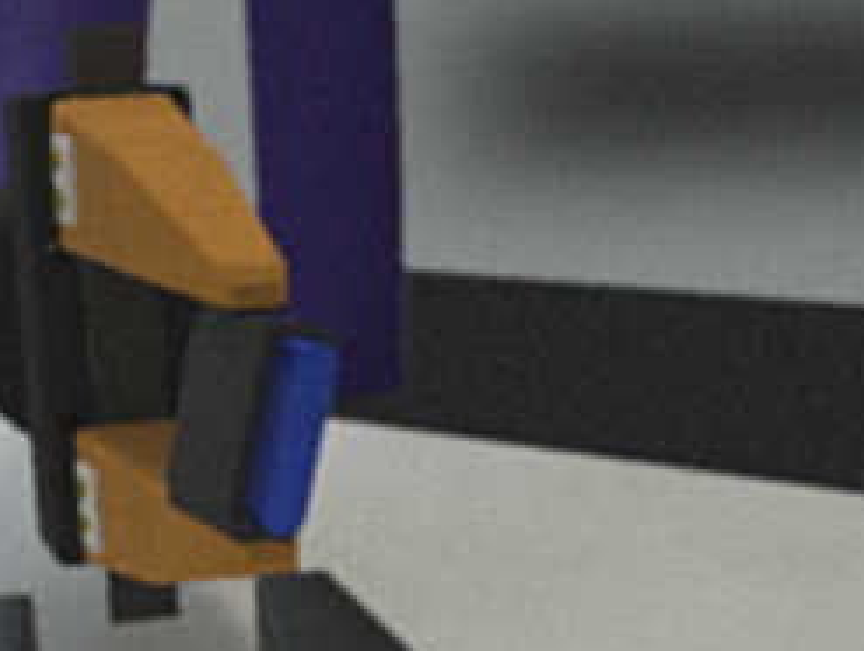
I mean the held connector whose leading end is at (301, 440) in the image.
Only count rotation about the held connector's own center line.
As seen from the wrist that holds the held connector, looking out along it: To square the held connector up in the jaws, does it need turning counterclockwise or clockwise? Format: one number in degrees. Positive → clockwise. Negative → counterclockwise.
15
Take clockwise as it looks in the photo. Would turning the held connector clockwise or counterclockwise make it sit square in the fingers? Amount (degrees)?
15° counterclockwise
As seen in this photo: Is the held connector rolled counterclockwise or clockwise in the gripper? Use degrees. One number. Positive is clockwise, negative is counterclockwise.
15
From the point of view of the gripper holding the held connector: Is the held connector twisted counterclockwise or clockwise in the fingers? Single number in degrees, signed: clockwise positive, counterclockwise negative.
-15
